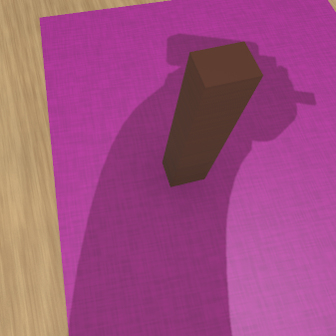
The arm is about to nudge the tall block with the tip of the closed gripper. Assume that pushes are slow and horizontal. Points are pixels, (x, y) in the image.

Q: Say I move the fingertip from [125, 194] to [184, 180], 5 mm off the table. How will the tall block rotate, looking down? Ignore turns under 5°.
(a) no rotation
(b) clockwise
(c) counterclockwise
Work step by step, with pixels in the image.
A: In the image, it goes mostly right.
The center of mass is at [199, 130]. Projected to the push's height, it's at [184, 168].
The push's line passes below the center of mass.
Pushing right, below the center of mass, turns it counterclockwise.
Answer: c
